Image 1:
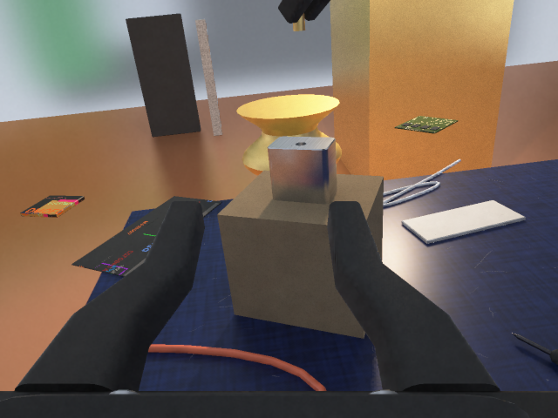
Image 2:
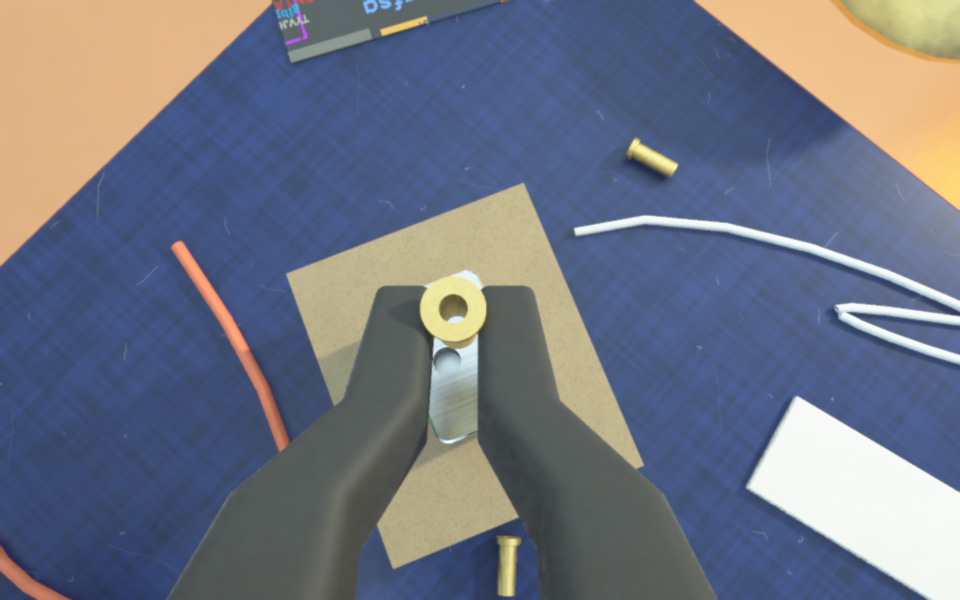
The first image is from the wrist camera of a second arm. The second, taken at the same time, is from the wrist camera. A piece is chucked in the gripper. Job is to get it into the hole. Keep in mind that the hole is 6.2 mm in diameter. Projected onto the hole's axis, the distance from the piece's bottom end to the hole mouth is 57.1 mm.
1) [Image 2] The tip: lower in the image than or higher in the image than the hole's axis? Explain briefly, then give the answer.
Tip at (457, 328), hole at (447, 361)
Gap along the axis ≈ 57.1 mm
Pushed straight in, it lands at (464, 364)
Its miss has a component of 3.7 px down in the image
Scale that way ≈ 4.57 px/mm
Offset = 3.7 / 4.57 = 0.8 mm
=> Lower
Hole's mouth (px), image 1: (300, 143)
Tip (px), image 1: (299, 30)
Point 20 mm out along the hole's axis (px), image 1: (298, 107)
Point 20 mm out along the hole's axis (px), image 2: (442, 351)
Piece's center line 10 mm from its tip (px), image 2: (455, 318)
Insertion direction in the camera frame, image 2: [0.00, 0.17, 0.98]
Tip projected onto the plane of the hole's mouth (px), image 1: (306, 142)
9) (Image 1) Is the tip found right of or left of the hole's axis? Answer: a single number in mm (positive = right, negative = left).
3.2
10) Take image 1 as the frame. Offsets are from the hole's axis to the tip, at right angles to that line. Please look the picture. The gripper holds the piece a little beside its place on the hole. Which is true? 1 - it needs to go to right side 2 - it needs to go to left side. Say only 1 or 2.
2
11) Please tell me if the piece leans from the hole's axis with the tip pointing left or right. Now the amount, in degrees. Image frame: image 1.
0 degrees
